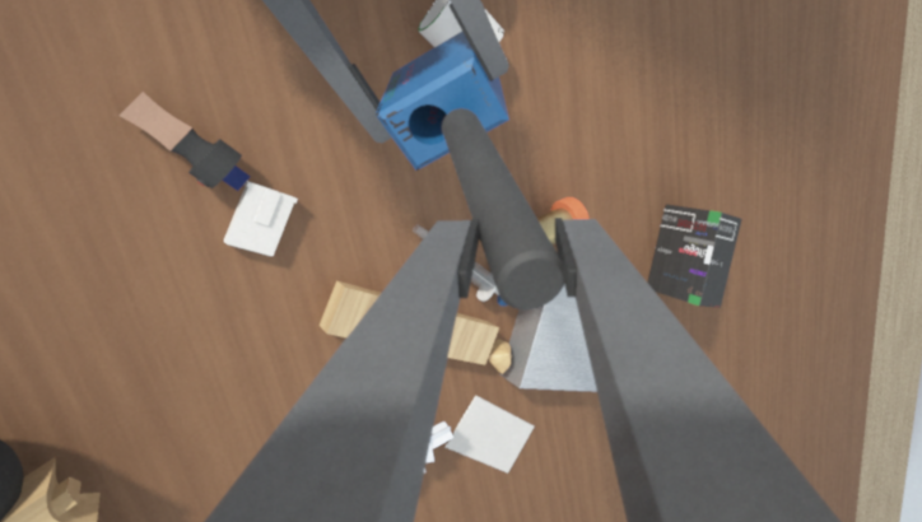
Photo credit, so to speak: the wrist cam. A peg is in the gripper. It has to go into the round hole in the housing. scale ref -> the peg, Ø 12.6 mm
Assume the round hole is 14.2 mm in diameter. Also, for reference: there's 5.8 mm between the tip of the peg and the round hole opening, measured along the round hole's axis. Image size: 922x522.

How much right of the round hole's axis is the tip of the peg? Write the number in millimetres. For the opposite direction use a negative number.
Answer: 10
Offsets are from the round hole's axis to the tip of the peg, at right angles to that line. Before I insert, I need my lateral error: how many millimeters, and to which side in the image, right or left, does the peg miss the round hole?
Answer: 10 mm, right
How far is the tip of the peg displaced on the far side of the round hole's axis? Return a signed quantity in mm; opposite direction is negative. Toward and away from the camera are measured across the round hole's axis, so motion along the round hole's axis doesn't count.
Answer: -3
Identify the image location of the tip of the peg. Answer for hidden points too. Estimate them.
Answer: (460, 126)
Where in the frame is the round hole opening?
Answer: (429, 125)
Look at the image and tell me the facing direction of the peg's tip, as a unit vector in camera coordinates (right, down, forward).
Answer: [-0.24, -0.49, 0.84]
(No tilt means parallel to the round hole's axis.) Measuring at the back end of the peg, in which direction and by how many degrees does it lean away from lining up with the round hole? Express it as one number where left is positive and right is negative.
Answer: -8°
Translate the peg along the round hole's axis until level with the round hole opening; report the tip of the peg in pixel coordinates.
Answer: (460, 120)
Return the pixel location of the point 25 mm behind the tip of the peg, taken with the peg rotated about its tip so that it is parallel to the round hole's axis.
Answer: (461, 158)
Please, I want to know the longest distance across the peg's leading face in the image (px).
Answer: 32
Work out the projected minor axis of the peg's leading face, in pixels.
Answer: 31
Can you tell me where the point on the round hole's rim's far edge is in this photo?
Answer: (428, 144)
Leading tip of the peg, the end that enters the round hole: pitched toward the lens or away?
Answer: Away
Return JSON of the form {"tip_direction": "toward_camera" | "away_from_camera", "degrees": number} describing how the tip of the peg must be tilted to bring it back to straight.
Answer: {"tip_direction": "toward_camera", "degrees": 4}
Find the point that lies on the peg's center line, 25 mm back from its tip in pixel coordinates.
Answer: (473, 153)
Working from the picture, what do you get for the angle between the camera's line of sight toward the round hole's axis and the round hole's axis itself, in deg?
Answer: 21
